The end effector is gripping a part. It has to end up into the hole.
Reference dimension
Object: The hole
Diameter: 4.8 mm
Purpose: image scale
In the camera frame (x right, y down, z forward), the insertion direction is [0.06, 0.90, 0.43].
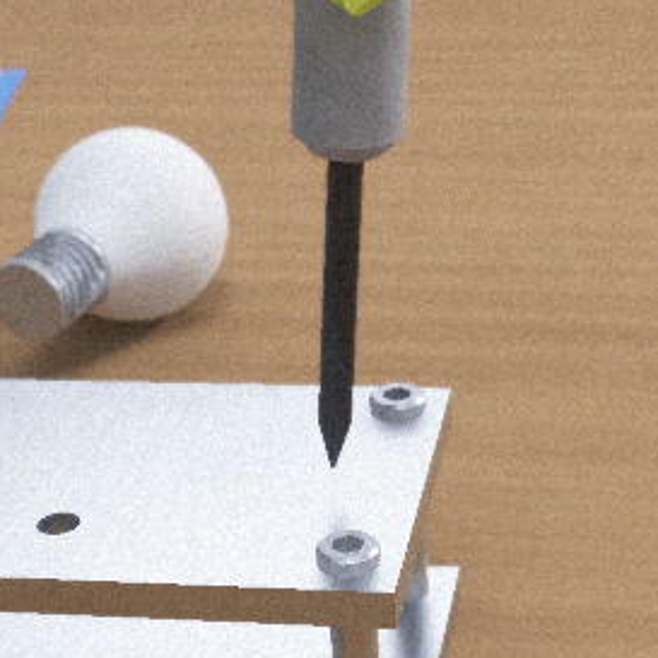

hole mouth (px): (58,523)
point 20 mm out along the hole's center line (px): (33,355)
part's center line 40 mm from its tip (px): (347,108)
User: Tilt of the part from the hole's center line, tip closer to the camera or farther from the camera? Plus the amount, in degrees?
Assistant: closer, 1°
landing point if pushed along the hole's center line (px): (334,490)
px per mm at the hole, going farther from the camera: 4.7
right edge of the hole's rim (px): (80,520)
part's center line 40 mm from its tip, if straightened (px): (305,113)
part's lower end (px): (332,467)
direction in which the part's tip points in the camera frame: [-0.04, 0.92, 0.40]
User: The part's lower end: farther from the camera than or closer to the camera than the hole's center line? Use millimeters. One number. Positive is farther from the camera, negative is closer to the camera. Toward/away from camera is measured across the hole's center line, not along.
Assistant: 0.1
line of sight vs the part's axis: 63°
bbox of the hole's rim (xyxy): [36, 512, 80, 535]
